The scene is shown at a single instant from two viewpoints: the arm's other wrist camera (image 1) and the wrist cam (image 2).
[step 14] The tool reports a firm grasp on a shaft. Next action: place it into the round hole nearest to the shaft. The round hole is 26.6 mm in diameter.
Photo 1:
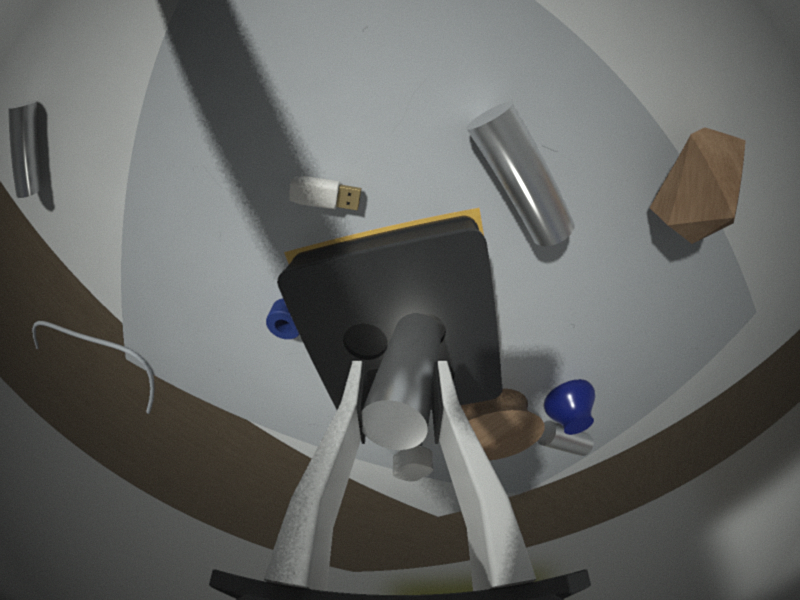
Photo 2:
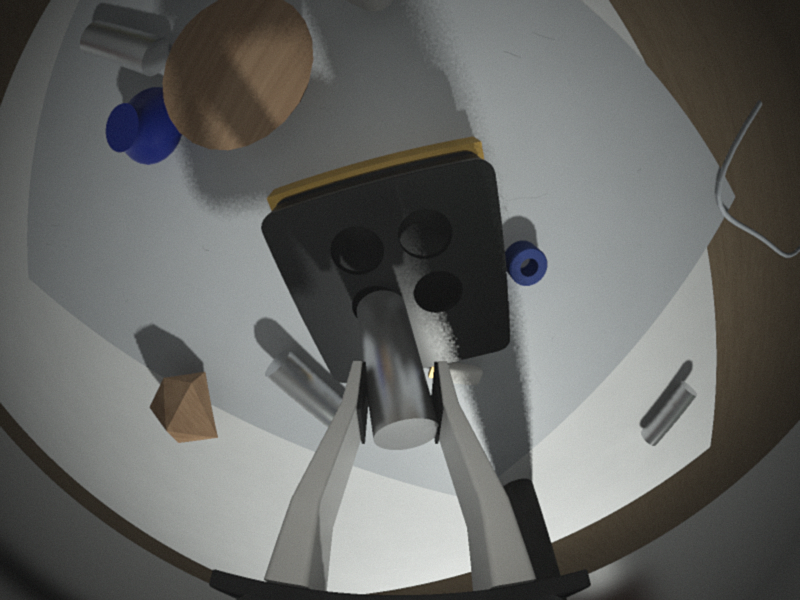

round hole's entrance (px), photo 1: (422, 332)
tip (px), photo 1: (417, 334)
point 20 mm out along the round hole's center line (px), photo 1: (422, 354)
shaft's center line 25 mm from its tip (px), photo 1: (411, 357)
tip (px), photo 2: (381, 309)
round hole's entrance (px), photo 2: (376, 306)
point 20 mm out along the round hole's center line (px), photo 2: (375, 330)
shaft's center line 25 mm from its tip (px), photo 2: (387, 343)
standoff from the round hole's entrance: 2 mm
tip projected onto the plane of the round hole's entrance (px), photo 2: (381, 307)
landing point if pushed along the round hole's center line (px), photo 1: (417, 331)
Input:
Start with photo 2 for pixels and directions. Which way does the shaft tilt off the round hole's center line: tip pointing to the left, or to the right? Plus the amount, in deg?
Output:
left, 7 deg
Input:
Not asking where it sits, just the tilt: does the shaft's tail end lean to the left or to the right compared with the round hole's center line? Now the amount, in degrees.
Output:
right, 7 deg
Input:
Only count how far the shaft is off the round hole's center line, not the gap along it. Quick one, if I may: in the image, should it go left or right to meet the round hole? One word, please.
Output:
left
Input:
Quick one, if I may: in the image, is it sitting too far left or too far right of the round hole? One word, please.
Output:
right
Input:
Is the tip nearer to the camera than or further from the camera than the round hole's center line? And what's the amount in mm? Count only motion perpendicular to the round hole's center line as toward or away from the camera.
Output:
0 mm
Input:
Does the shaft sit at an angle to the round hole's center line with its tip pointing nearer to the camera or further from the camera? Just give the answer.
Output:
nearer
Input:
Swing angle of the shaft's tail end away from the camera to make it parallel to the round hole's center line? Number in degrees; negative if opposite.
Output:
-6
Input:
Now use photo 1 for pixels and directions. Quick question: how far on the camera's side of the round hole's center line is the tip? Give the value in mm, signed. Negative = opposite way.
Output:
1
